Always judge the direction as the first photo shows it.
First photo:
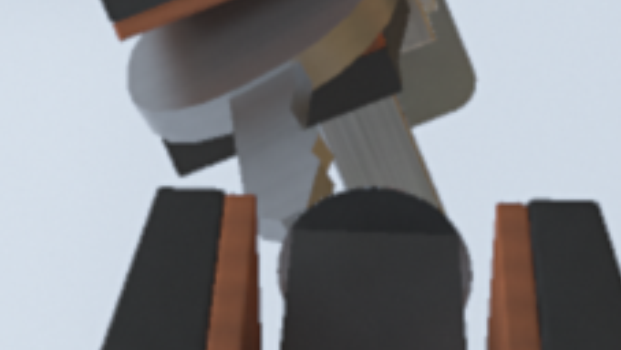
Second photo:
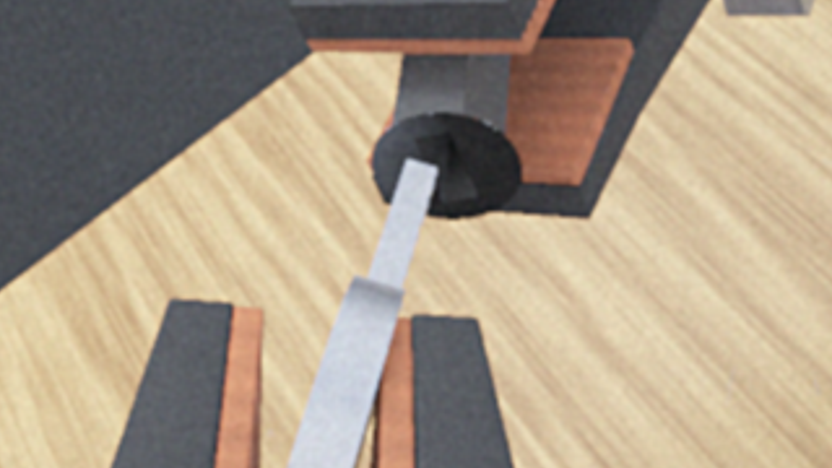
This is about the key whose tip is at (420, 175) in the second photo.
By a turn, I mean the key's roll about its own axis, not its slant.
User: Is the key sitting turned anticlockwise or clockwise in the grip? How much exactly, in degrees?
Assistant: 7° anticlockwise

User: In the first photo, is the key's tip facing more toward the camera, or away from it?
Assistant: Toward

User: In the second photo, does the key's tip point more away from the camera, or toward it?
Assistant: Away
